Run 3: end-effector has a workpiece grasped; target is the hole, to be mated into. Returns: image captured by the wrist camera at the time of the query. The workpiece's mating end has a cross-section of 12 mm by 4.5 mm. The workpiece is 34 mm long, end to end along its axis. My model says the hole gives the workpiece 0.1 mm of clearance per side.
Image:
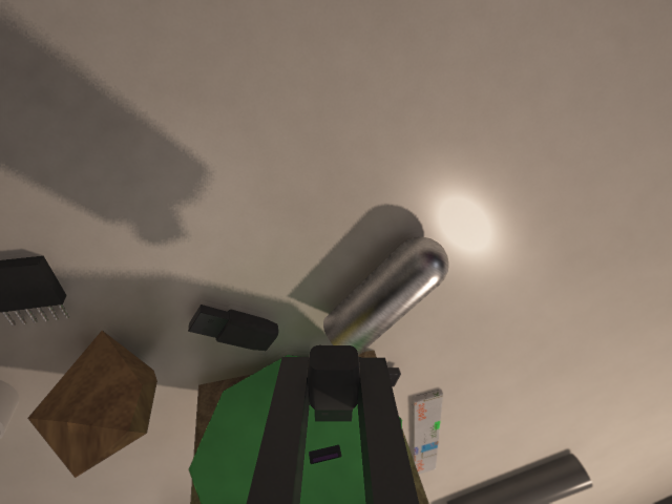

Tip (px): [333, 415]
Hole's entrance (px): [325, 454]
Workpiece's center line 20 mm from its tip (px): [333, 384]
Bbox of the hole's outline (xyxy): [308, 444, 342, 464]
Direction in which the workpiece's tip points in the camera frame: [-0.01, 0.75, 0.66]
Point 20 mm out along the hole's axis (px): [322, 429]
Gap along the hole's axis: 31.0 mm
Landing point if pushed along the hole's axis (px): [335, 456]
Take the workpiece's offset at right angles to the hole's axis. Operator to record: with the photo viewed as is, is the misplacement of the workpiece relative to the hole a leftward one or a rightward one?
Rightward
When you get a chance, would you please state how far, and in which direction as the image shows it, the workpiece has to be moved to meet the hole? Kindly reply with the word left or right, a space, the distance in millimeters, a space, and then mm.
left 3.9 mm
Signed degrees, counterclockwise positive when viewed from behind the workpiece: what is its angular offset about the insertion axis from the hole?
-12
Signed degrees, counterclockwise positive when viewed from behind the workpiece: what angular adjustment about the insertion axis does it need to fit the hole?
+12
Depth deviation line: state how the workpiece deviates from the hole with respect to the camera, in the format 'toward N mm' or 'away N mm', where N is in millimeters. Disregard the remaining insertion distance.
toward 1.1 mm
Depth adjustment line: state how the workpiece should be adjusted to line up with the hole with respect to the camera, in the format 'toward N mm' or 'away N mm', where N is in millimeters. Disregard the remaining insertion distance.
away 1.1 mm
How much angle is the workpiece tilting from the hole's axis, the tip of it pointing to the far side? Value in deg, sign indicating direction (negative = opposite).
3
